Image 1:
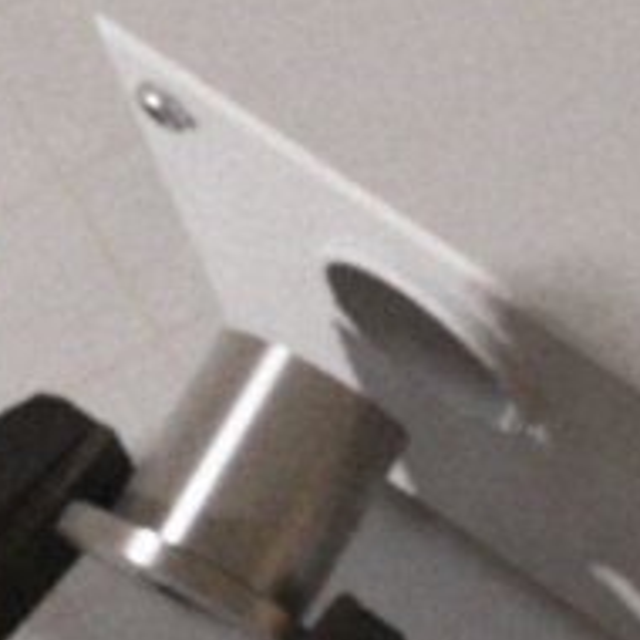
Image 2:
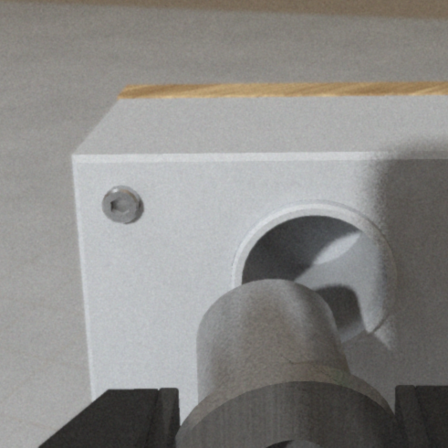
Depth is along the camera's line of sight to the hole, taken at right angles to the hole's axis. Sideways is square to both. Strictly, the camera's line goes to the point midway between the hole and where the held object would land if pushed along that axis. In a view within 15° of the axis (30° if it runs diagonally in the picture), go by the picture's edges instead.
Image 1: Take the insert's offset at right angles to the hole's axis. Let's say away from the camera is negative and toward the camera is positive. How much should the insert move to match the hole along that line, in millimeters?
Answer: +5.3 mm
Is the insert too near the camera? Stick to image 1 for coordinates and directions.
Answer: No
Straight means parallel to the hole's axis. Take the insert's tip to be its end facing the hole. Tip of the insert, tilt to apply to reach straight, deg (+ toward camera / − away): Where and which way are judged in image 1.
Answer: -4°
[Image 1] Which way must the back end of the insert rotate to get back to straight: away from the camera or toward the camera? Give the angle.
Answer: Toward the camera, 4°
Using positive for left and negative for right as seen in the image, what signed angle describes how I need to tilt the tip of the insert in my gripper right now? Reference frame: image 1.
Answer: -10°
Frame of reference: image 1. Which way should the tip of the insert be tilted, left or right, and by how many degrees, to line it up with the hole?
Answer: Right, 10 degrees
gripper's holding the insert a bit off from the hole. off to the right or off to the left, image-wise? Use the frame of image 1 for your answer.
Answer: to the left
